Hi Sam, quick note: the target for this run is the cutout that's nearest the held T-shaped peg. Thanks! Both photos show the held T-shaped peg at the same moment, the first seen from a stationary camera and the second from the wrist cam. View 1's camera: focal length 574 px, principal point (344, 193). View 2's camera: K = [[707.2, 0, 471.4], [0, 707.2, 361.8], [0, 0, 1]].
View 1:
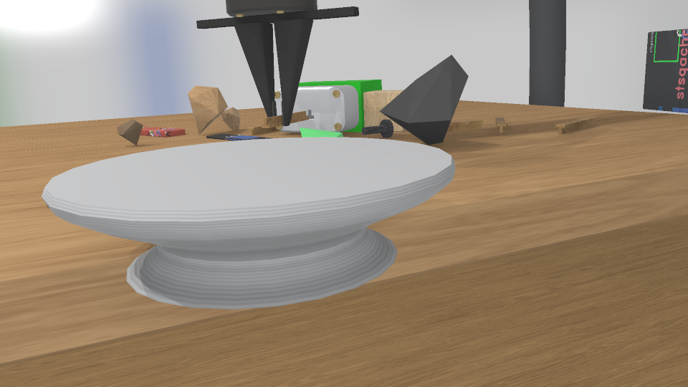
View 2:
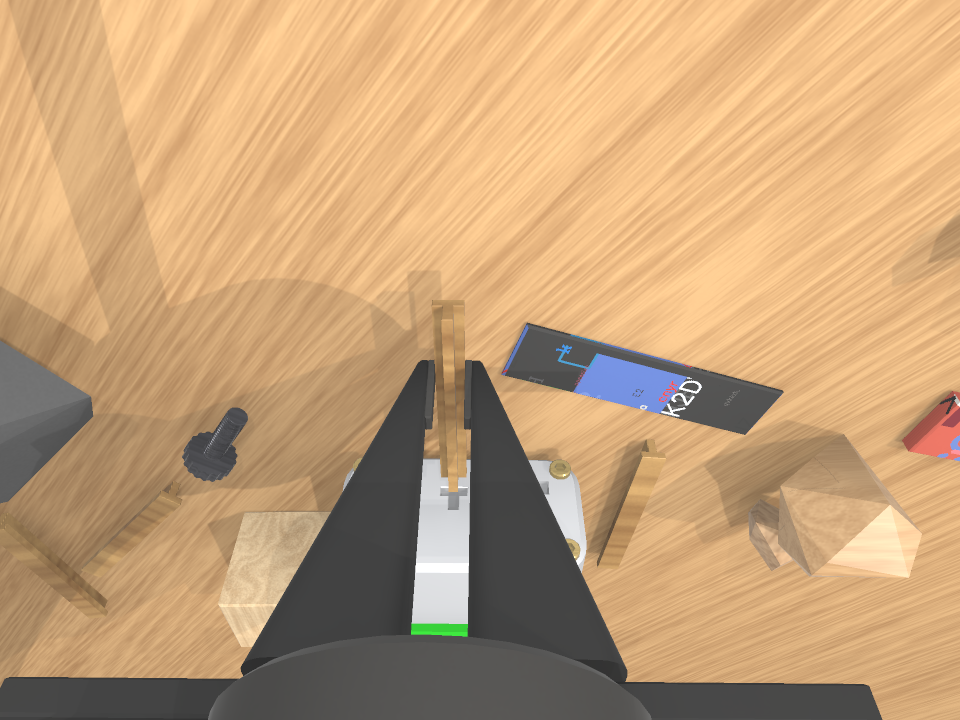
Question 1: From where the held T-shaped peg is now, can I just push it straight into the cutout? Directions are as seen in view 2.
Yes. It's lined up and straight, so guide it straight in.
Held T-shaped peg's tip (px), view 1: (305, 115)
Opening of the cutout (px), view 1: (309, 114)
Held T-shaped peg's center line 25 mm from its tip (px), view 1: (289, 118)
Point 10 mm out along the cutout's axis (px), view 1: (303, 115)
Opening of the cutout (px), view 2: (453, 498)
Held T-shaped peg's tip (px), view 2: (453, 481)
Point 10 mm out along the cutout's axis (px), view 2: (453, 475)
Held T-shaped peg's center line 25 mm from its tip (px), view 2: (451, 419)
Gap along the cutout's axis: 7.6 mm
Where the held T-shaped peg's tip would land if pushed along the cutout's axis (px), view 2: (453, 498)
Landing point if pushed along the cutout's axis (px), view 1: (309, 114)
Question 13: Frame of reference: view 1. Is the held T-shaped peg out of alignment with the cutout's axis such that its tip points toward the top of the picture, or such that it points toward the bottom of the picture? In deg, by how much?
0°
